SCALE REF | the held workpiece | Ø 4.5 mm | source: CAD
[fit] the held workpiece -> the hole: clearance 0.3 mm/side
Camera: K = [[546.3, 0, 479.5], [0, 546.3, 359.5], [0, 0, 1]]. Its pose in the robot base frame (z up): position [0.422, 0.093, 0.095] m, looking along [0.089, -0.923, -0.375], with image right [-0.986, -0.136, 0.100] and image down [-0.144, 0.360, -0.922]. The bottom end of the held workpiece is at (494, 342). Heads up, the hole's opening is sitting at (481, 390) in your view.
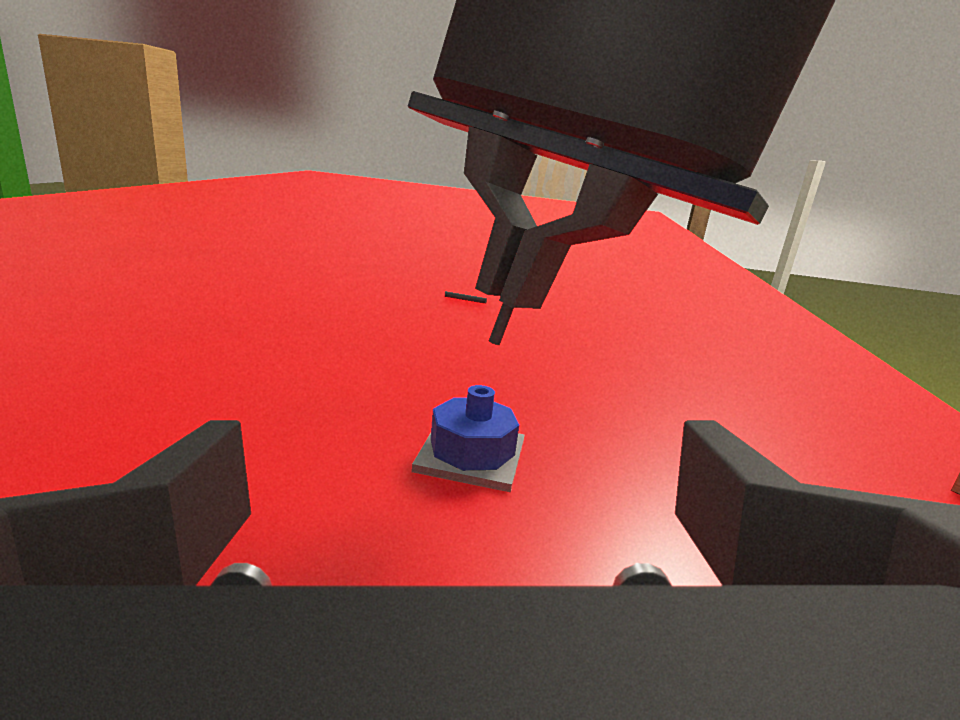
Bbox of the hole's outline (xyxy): [474, 387, 488, 393]
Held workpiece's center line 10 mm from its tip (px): (503, 316)
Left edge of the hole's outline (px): (474, 390)
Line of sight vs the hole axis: 65°
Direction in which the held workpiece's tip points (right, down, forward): [-0.33, 0.90, 0.29]
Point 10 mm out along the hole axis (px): (484, 366)
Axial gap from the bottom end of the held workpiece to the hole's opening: 20.1 mm
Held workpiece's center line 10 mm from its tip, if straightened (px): (497, 315)
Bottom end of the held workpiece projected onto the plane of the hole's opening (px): (488, 393)
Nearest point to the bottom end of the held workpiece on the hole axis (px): (487, 340)
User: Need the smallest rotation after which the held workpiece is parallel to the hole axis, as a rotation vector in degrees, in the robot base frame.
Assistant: [-6, 13, 0]
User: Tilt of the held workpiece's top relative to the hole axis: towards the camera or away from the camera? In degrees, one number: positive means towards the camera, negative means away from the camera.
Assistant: -5
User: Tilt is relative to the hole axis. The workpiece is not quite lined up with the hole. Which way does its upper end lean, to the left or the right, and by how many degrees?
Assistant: To the right, 14°
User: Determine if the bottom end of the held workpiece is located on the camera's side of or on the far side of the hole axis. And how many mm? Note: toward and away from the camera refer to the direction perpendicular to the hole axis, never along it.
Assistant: Camera's side, 1.7 mm
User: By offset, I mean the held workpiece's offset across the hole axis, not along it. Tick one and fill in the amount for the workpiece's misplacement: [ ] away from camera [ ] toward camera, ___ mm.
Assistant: Toward camera, 1.7 mm
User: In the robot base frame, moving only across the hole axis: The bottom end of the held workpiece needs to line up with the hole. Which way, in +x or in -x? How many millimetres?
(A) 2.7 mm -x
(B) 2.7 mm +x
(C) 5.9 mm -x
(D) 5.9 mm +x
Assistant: B
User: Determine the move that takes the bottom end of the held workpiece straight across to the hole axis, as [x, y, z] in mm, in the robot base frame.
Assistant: [2.7, -1.5, 0.0]
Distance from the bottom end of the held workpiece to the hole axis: 3.1 mm
